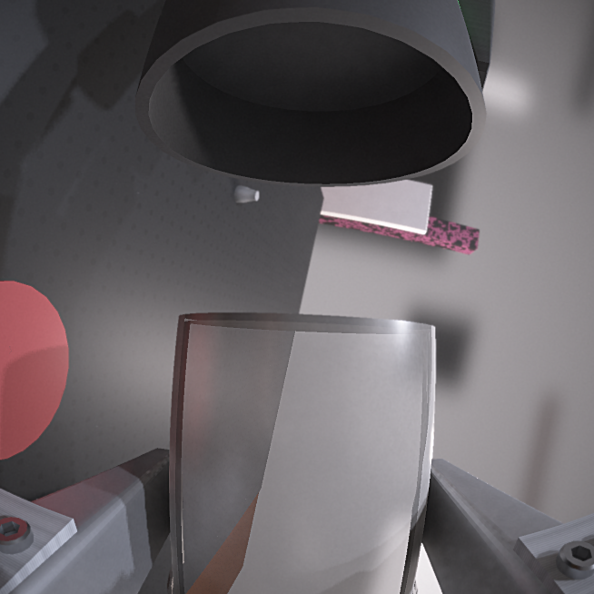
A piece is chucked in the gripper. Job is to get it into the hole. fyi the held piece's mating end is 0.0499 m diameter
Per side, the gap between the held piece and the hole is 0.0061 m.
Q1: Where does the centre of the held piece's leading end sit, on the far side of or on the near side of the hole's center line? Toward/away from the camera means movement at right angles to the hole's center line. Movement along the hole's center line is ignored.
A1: far side
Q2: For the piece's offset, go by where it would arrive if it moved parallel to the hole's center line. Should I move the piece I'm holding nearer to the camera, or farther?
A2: I should move it nearer.
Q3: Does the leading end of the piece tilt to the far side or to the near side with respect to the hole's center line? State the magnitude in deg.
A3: far side, 7°
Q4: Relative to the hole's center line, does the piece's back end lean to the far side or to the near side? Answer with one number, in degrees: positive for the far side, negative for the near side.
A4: -7
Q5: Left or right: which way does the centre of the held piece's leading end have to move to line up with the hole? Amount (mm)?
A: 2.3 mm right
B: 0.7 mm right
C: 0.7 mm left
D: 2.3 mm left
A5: C
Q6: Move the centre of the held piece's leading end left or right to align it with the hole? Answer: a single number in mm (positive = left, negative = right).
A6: 0.7
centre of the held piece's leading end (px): (306, 323)
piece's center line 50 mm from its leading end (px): (295, 544)
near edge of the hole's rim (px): (311, 21)
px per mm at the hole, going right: 5.1
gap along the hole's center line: 37.9 mm
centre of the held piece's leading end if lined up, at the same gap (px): (302, 325)
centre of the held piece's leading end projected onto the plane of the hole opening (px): (312, 144)
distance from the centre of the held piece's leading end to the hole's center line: 5.1 mm
